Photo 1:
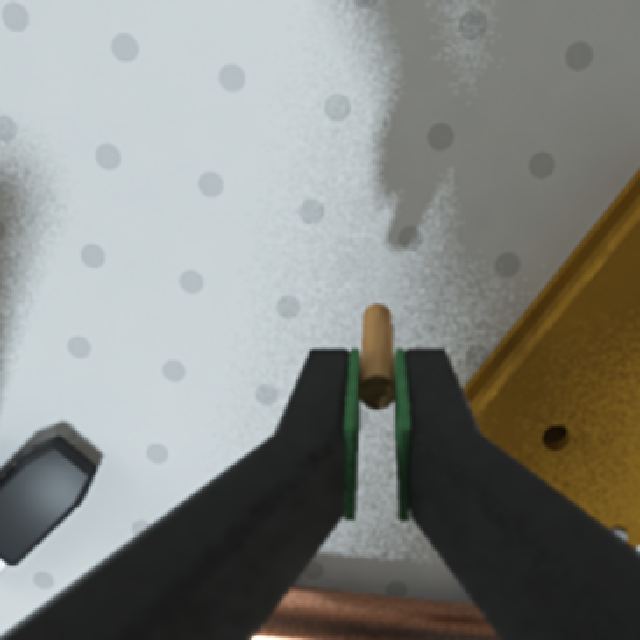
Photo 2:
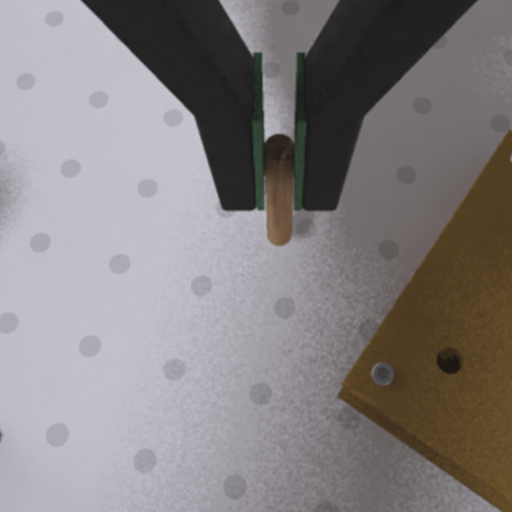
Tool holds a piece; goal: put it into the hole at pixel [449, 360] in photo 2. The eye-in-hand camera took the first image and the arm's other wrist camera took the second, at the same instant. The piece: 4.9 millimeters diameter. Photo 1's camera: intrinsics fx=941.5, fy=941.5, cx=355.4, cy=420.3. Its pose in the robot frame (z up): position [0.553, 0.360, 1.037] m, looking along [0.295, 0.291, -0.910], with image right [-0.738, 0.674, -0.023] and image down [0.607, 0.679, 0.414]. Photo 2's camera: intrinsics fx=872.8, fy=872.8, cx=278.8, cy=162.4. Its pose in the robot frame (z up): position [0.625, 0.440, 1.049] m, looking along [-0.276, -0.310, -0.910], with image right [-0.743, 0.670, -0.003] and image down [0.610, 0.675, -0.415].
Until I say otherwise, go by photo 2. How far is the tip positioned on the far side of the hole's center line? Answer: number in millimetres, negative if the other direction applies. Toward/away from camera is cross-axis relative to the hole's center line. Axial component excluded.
12.3
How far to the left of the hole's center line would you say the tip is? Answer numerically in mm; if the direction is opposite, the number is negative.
38.3
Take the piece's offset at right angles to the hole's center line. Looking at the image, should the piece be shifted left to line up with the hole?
No
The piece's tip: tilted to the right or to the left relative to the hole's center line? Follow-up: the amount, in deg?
Right, 1°
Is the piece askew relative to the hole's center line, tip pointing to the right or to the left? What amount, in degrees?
Right, 1°
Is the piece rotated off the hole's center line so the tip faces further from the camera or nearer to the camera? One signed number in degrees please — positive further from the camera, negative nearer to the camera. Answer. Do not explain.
-3
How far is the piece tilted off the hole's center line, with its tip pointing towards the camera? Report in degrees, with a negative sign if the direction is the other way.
3
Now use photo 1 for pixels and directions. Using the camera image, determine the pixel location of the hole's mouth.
[556, 437]
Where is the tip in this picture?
[377, 317]
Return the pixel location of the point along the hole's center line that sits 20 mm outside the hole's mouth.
[577, 491]
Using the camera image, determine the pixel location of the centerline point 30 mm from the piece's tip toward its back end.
[377, 376]
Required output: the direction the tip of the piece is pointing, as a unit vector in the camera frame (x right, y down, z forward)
[0.02, -0.37, 0.93]
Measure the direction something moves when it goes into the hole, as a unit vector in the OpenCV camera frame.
[0.02, -0.41, 0.91]
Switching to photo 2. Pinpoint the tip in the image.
[279, 234]
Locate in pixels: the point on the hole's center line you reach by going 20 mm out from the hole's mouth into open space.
[470, 335]
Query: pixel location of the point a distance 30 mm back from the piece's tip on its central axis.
[279, 165]
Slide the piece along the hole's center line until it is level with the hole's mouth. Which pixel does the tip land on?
[279, 241]
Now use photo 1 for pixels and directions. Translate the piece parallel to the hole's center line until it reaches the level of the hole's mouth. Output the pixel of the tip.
[377, 310]
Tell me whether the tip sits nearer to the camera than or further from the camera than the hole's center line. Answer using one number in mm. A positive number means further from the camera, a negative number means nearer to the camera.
-31.3
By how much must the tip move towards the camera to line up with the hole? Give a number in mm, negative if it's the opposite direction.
-31.3
